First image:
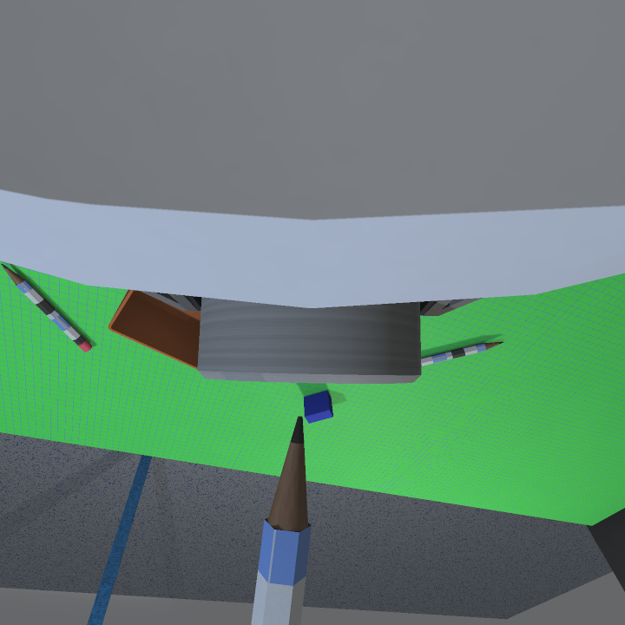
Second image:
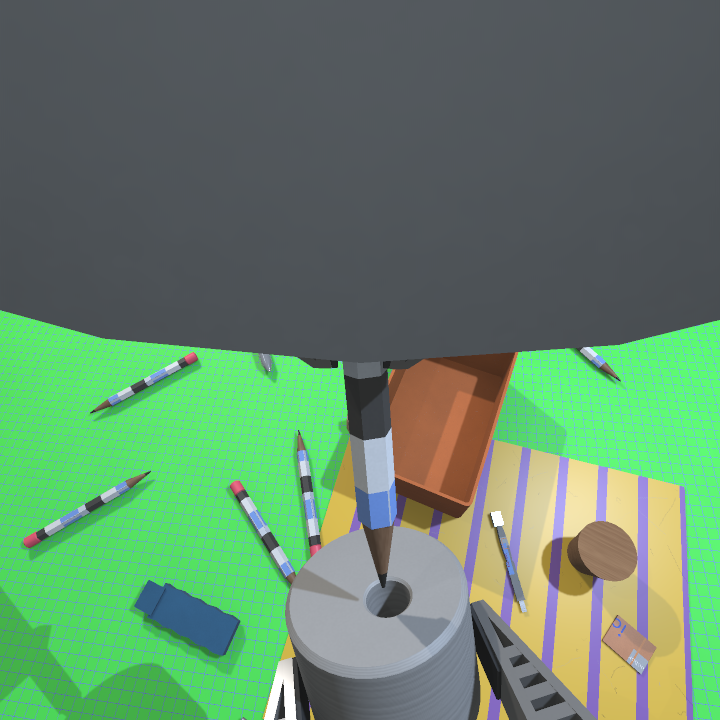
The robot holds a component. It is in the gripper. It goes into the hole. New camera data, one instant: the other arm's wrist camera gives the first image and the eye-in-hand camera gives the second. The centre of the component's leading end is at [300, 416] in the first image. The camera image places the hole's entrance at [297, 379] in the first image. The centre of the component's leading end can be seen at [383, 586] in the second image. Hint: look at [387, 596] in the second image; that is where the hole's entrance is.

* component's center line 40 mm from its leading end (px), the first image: [278, 606]
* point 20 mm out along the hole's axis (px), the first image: [295, 465]
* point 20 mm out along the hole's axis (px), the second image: [376, 540]
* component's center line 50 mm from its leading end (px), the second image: [369, 422]
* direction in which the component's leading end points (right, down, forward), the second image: [0.08, 0.95, 0.30]
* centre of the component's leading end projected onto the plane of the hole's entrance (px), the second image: [387, 609]
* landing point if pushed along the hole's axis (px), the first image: [301, 380]
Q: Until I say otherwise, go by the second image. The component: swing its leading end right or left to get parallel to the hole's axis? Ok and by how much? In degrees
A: right, 5°
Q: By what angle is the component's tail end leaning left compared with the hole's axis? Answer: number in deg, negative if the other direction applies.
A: -5
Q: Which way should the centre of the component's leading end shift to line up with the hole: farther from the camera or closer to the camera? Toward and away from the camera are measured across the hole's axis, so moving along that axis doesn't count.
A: farther
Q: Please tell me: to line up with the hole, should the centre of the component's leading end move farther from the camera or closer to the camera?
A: farther
